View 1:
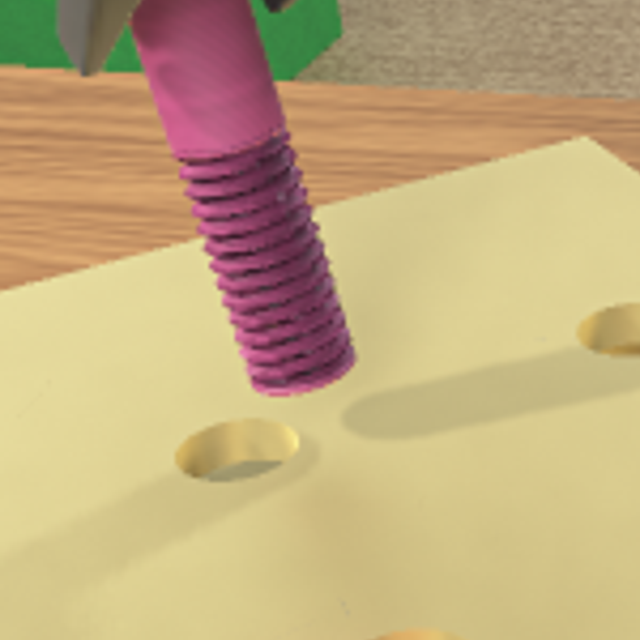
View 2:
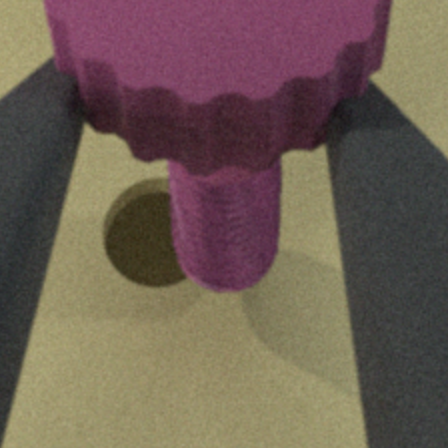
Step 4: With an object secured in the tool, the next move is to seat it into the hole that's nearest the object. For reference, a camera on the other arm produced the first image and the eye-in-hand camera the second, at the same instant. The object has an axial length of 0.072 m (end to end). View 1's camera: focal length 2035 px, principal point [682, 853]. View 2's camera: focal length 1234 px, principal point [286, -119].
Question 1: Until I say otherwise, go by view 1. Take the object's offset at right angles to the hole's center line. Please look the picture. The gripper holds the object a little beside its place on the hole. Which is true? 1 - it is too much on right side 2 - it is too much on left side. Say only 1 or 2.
1
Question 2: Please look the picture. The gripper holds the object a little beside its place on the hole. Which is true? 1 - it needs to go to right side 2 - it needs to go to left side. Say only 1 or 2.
2
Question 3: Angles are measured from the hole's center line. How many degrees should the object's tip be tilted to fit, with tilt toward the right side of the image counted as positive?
-6.1°
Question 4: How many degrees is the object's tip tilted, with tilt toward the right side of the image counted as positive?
6.1°
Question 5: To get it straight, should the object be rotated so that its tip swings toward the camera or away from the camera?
Away from the camera
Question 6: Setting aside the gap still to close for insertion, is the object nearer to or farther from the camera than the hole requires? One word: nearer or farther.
farther
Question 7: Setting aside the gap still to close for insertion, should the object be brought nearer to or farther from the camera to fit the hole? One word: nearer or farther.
nearer
